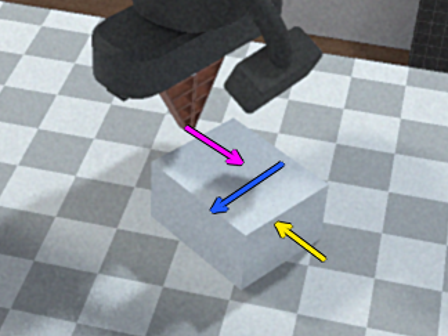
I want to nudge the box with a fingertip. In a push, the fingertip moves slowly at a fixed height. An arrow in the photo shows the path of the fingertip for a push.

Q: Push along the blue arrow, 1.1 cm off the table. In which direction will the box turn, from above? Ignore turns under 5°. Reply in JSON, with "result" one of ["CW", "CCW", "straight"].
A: {"result": "CCW"}

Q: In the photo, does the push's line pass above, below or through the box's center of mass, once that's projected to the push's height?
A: Above it

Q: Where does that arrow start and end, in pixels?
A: From (281, 164) to (213, 210)
